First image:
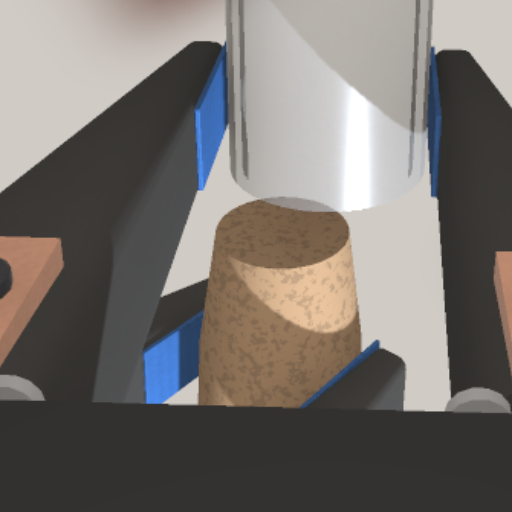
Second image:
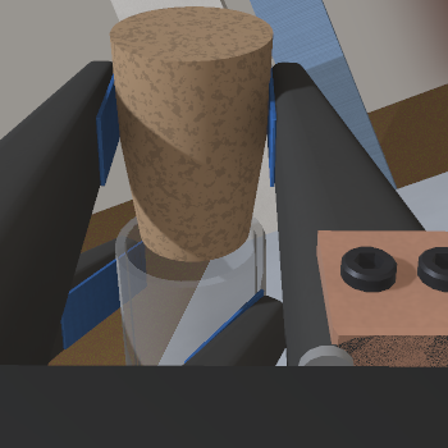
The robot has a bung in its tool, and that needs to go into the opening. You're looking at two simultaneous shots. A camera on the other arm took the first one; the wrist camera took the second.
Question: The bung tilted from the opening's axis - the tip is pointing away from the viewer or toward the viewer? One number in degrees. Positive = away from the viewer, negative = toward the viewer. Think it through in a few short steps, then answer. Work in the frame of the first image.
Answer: Tip at (283, 230)
30 mm back along its center line: (281, 368)
If it were straight, that would be at (284, 370)
The difference has a component of 1.9 px away from the viewer
At about 3.57 px/mm, that's 1.9 / 3.57 = 0.5 mm
Its rear end leans asin(0.5 / 30) = 1° that way, so its tip points toward the viewer
Answer: -1

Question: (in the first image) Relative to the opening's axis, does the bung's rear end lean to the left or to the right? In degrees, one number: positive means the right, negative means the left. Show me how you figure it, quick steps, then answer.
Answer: Tip at (283, 230)
30 mm back along its center line: (281, 368)
If it were straight, that would be at (284, 370)
The difference has a component of 3.1 px to the left
At about 5.42 px/mm, that's 3.1 / 5.42 = 0.6 mm
Its rear end leans asin(0.6 / 30) = 1° that way, so its tip points to the right
Answer: -1

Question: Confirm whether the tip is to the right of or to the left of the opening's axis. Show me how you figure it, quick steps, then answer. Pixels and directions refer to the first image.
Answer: Tip at (283, 230), opening at (328, 163)
Gap along the axis ≈ 9.7 mm
Pushed straight in, it lands at (282, 181)
Its miss has a component of 45.4 px to the left
Scale that way ≈ 5.76 px/mm
Offset = 45.4 / 5.76 = 7.9 mm
Answer: Left

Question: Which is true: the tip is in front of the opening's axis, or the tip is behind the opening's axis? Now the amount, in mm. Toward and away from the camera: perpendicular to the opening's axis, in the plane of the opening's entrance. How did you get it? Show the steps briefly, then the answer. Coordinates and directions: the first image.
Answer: The first image: tip at (283, 230), opening at (328, 163)
The second image: tip at (195, 228), opening at (190, 239)
Let g be the gap along the axis, d the offset away from the first image's camera, and s the offset to the right in the first image
s ≈ -7.9 mm
In the first image it looks 11.7 mm out along the axis: 0.89 g - 0.46 d - 0.01 s = 11.7
In the second image it looks 2.2 mm out along the axis: 0.83 g + 0.4 d + 0.4 s = 2.2
Solving: g = 9.6 mm, d = -6.6 mm
Answer: In front, 6.6 mm
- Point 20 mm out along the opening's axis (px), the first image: (327, 259)
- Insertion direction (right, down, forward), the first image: [0.04, -0.94, -0.35]
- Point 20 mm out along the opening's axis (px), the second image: (187, 163)
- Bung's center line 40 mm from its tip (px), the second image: (192, 53)
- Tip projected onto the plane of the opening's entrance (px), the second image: (197, 266)
